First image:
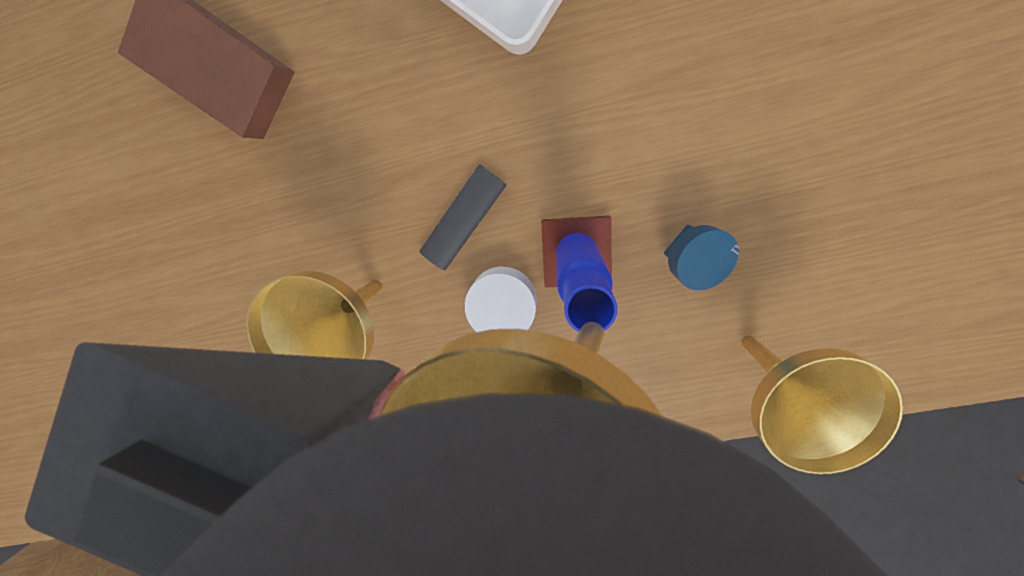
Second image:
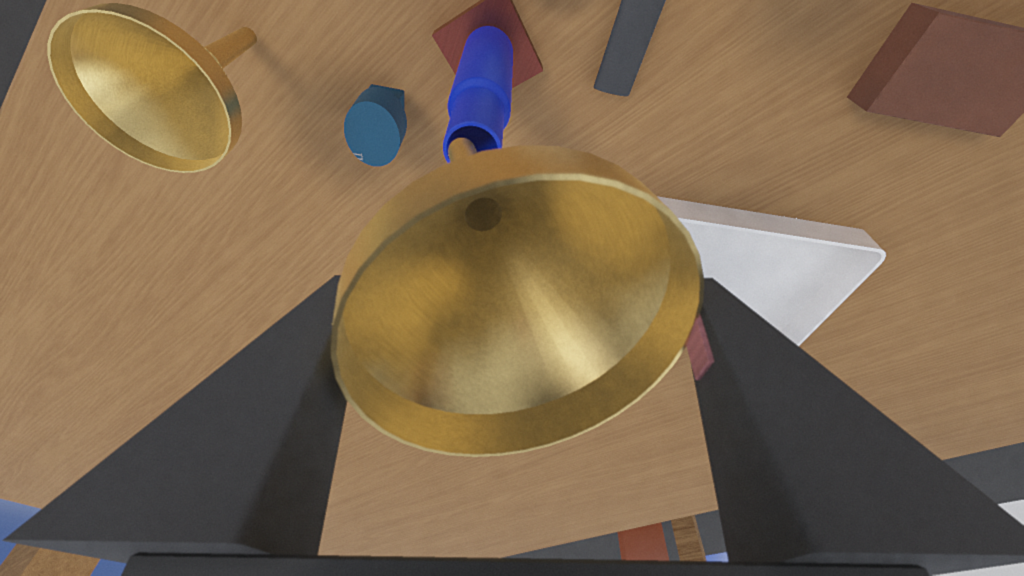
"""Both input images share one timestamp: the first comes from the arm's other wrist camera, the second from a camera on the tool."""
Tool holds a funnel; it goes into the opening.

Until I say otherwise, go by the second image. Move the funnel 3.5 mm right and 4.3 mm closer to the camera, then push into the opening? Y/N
No. That move goes the wrong way. Swing the funnel's rear end 11.4° left and 8.8° farther from the camera, pivoting on its tip. Shift the funnel 3.5 mm right and 4.3 mm farther from the camera. Then slide it straight in.
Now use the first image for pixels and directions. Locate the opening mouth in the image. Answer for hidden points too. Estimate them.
[590, 310]
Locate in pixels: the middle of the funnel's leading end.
[592, 333]
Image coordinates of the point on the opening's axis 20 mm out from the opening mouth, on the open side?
[595, 329]
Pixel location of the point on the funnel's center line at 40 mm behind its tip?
[569, 381]
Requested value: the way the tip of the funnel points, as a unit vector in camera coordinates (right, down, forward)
[0.34, -0.26, 0.91]
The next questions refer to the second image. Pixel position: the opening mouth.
[472, 150]
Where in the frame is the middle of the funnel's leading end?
[461, 151]
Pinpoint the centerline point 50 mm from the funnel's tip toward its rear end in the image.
[488, 227]
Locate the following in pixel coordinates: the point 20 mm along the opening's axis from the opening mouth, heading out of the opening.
[467, 180]
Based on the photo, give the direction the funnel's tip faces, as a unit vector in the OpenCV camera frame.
[-0.21, -0.60, 0.77]
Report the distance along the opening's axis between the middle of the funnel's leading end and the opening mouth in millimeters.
10.3 mm
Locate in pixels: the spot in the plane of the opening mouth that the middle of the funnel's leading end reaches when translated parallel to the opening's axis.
[464, 137]
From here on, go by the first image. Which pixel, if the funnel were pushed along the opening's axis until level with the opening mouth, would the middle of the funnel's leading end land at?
[590, 323]
